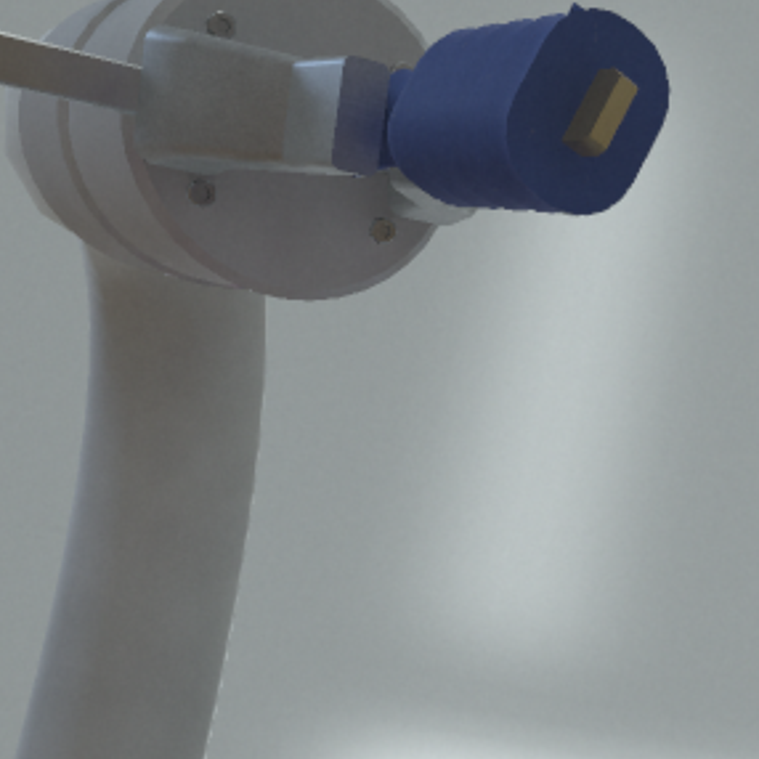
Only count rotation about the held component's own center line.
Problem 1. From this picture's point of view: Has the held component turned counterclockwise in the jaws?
no

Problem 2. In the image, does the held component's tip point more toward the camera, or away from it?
toward

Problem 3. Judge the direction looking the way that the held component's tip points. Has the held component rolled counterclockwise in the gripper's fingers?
yes

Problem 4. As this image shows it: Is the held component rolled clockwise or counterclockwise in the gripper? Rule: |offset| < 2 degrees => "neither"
clockwise
